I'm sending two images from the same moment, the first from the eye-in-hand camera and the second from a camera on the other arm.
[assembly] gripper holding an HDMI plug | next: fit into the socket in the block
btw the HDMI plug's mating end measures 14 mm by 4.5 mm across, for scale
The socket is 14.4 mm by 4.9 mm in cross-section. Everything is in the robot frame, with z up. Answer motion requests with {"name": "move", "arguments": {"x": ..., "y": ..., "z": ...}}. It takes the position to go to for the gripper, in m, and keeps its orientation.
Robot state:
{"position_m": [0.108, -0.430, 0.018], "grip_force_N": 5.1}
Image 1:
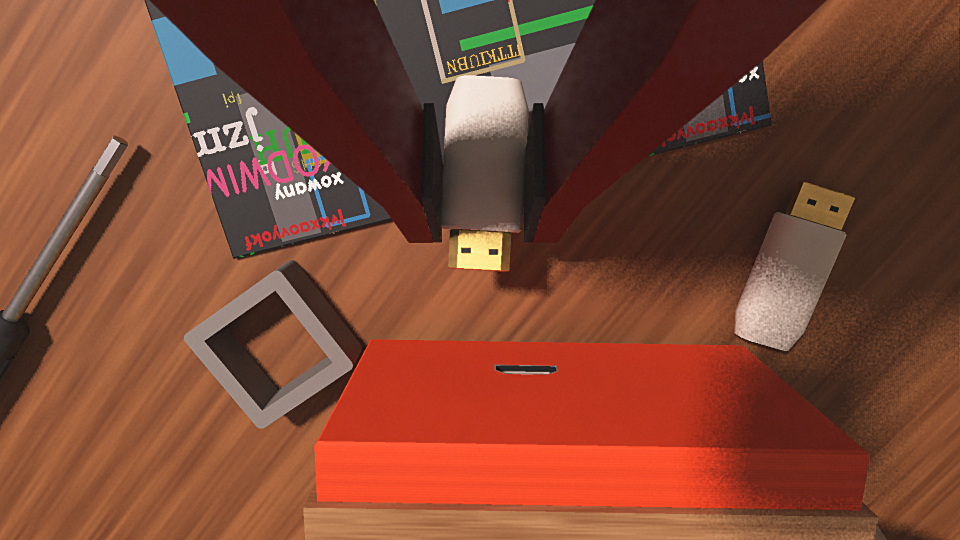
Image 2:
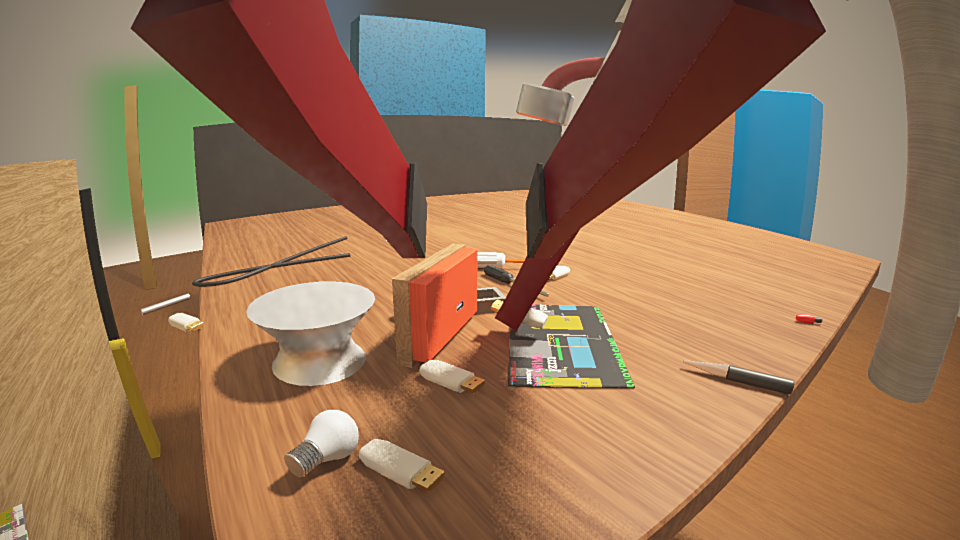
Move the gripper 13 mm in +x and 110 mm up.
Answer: {"name": "move", "arguments": {"x": 0.121, "y": -0.430, "z": 0.128}}
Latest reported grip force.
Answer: 5.1 N
